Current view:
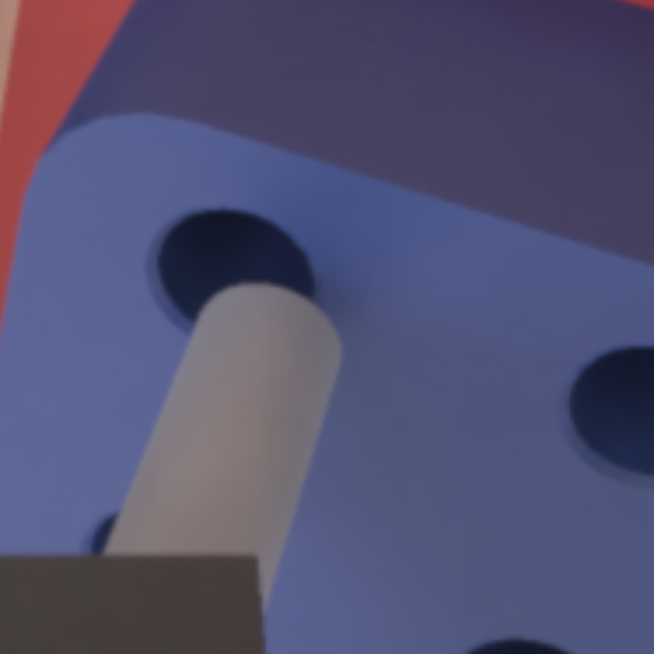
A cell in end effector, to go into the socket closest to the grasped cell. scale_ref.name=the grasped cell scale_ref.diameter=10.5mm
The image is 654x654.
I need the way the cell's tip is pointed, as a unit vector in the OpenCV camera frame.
[0.28, -0.53, 0.80]

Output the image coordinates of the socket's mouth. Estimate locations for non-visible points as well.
[233, 281]

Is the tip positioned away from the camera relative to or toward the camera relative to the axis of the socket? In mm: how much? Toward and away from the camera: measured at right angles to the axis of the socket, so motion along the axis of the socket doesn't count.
1.0 mm away

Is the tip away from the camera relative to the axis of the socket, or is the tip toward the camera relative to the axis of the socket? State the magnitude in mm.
1.0 mm away

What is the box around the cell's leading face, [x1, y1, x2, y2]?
[201, 283, 339, 393]

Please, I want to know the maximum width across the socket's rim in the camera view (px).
163

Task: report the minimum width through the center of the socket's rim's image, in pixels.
125

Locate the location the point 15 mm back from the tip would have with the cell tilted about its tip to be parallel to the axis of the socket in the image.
[218, 479]

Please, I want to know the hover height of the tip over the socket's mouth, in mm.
3.2

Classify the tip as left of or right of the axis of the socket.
right

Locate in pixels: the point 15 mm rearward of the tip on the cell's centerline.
[218, 485]

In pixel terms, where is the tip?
[269, 339]

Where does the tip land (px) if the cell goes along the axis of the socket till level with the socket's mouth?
[279, 312]

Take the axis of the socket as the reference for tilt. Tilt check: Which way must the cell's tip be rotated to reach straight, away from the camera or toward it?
The tip must be rotated 2° away from the camera.

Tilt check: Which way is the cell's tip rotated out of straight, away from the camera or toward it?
The tip is rotated 2° toward the camera.

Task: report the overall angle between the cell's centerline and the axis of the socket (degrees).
2
